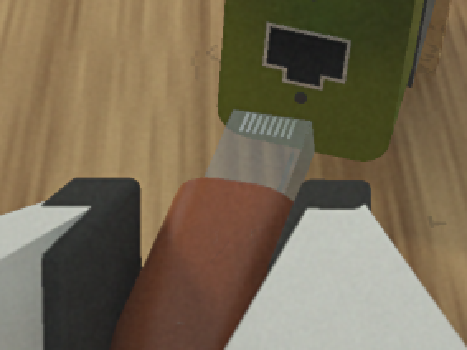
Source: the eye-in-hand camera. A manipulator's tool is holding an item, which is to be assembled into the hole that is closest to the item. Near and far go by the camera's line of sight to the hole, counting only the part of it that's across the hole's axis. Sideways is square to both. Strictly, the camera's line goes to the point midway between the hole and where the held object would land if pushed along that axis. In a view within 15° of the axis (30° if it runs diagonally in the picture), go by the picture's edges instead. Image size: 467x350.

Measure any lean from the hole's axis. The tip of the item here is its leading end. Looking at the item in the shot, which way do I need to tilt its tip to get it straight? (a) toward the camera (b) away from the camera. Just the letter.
b
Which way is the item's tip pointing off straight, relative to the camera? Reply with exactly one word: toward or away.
toward
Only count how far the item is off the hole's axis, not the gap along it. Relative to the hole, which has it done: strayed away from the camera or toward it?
away
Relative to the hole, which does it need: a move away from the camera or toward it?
toward
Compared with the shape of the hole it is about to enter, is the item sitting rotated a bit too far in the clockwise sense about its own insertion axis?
No
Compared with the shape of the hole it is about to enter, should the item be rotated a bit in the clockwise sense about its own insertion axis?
Yes
